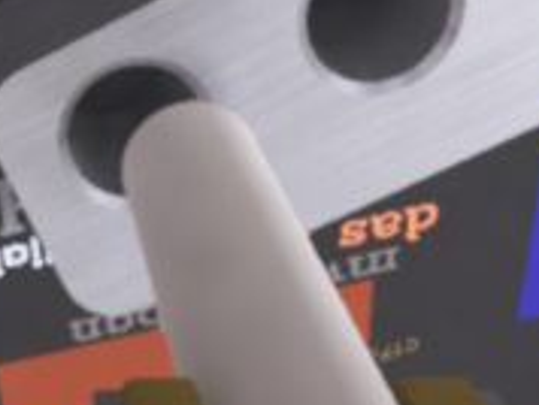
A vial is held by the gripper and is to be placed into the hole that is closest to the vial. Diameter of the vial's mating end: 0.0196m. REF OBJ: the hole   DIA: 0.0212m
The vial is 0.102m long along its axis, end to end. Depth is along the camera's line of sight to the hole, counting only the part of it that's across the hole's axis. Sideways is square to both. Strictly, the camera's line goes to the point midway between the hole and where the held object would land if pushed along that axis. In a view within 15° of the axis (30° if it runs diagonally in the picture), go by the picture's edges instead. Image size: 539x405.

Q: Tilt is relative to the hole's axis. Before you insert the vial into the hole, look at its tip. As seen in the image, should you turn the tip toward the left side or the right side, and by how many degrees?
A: The left side, 2 degrees

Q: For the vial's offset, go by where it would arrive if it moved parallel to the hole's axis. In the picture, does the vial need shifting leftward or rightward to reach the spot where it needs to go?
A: It needs shifting leftward.

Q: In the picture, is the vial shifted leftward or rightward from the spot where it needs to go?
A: It's shifted rightward.

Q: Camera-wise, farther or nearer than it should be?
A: Farther
